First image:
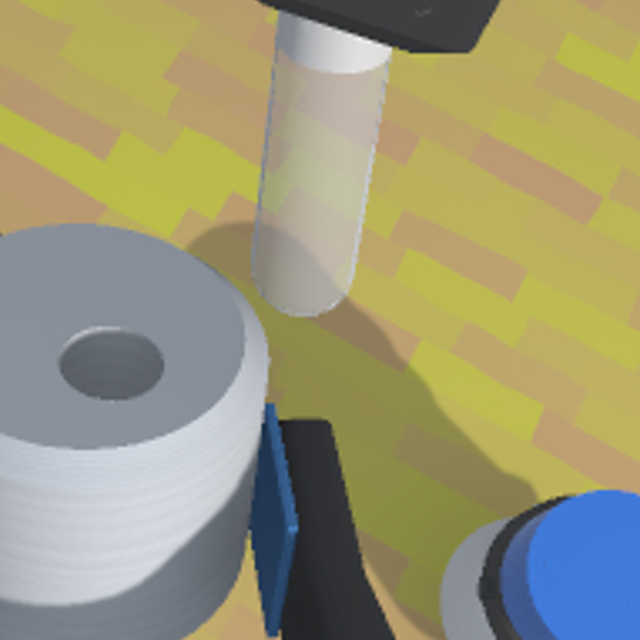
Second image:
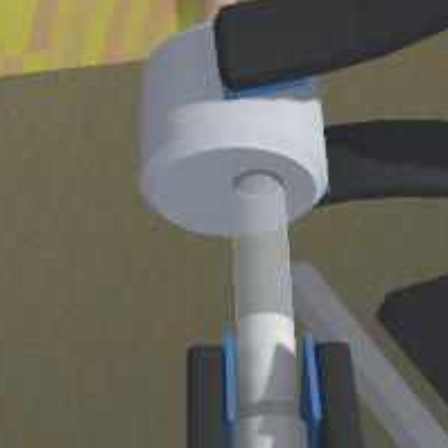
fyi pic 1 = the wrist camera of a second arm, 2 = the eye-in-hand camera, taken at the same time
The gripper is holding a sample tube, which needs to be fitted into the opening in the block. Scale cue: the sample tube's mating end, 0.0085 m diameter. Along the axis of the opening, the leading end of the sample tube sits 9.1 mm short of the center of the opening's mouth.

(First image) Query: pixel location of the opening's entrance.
[111, 362]

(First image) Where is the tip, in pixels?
[297, 302]

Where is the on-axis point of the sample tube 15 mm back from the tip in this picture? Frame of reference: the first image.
[317, 161]

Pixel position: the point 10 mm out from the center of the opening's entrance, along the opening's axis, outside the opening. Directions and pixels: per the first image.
[114, 278]

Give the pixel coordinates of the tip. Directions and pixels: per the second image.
[257, 179]

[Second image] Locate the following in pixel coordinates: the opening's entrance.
[257, 184]

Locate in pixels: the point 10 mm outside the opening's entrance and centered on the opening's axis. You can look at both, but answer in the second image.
[259, 232]

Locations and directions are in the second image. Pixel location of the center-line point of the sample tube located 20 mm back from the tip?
[262, 288]

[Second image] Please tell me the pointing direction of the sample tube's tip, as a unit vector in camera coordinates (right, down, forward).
[-0.02, -0.83, 0.56]

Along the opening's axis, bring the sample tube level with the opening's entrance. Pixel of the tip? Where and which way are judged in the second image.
[255, 134]

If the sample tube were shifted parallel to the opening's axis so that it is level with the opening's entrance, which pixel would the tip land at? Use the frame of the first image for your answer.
[286, 378]

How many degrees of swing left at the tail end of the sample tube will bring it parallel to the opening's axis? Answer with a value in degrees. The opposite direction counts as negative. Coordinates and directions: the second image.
0

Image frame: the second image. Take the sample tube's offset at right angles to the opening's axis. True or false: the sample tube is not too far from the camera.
True

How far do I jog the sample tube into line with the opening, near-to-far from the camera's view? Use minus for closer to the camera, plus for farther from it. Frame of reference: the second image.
+15 mm

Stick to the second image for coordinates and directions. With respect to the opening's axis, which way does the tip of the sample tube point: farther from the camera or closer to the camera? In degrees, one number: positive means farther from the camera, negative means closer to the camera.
0
